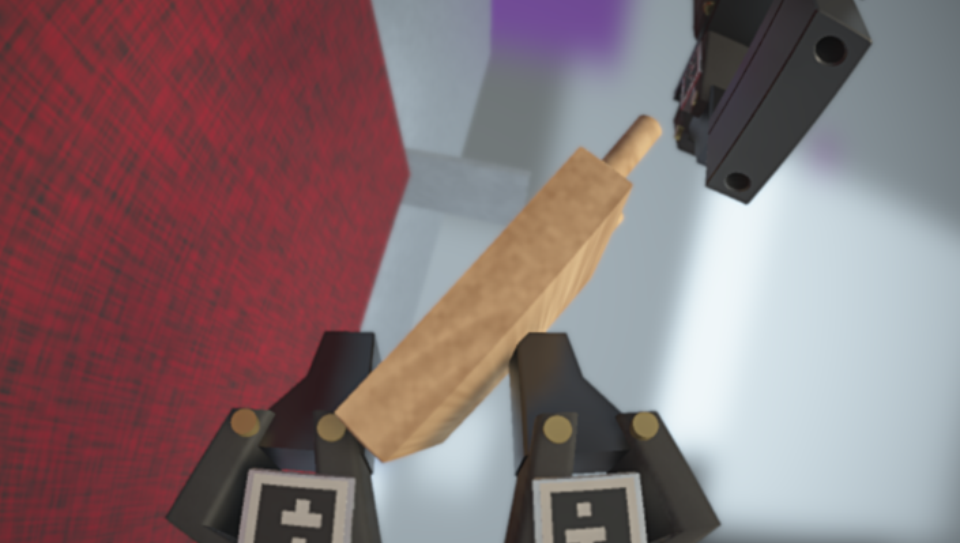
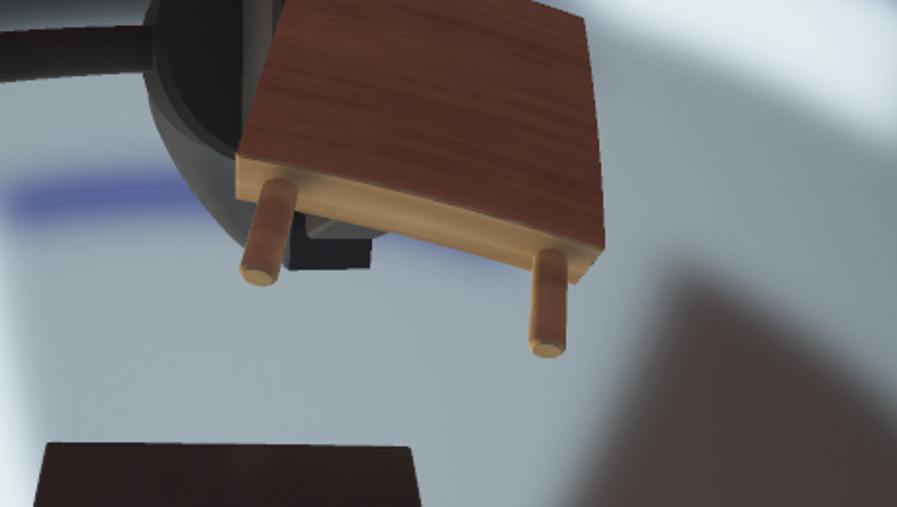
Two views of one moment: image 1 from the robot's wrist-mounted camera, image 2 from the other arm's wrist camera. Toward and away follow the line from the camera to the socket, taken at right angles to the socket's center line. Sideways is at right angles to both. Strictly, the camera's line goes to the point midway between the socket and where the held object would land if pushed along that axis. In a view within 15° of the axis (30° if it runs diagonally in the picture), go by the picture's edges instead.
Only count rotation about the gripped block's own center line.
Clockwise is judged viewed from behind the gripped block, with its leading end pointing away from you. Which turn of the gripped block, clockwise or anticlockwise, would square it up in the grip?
Clockwise
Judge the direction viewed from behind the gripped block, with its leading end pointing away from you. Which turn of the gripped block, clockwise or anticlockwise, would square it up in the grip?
Clockwise
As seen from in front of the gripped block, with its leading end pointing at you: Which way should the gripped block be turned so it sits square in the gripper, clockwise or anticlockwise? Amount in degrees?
12 degrees anticlockwise
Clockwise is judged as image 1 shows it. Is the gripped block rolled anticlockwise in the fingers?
Yes
